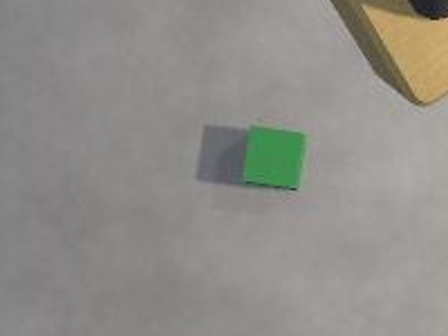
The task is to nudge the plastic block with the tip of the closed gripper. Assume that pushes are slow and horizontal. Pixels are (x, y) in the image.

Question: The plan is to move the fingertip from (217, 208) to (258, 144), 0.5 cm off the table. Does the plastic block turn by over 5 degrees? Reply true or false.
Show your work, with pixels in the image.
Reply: In the image, it goes mostly up.
The center of mass is at (274, 158).
The push's line passes left of the center of mass.
Pushing up, left of the center of mass, turns it clockwise.
Answer: true
